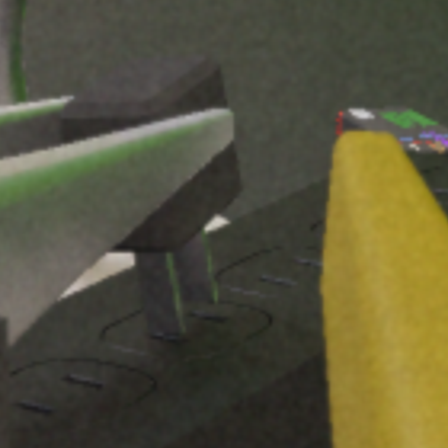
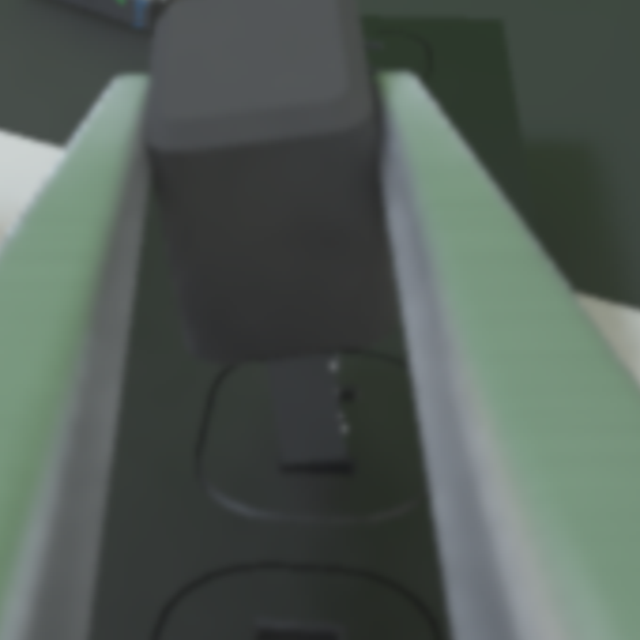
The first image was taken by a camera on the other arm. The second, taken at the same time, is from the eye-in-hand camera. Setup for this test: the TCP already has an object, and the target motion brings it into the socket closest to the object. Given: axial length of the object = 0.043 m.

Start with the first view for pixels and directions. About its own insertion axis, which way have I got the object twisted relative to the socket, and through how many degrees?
Counterclockwise, through 5.8 degrees.

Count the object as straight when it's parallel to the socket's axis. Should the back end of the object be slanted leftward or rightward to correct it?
It should be slanted rightward.

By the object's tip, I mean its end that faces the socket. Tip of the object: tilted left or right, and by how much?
Right by 10.3°

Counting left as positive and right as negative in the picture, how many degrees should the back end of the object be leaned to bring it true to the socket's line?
-10.3°

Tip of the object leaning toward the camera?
No
